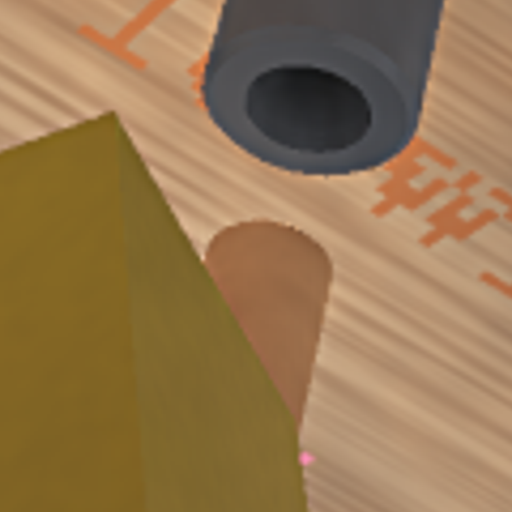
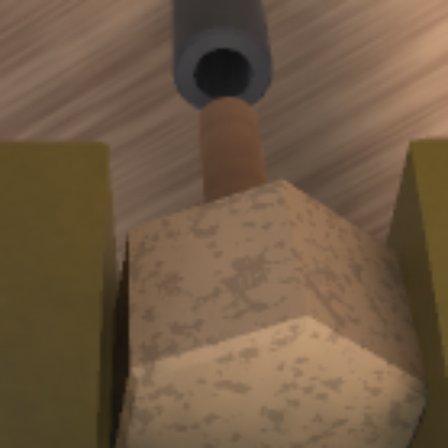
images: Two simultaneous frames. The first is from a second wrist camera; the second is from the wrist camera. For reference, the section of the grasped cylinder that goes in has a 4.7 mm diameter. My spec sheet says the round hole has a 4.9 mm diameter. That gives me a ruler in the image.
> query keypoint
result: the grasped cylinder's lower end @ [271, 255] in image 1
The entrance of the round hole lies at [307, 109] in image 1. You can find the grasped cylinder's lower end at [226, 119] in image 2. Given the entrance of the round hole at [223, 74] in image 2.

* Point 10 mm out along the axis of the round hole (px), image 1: [257, 313]
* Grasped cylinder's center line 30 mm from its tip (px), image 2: [263, 399]
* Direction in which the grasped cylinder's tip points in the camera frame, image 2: [-0.03, -0.48, 0.88]
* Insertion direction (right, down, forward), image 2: [0.00, -0.46, 0.89]
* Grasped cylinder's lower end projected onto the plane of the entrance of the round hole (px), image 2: [223, 74]
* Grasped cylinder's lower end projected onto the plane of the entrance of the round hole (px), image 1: [307, 109]
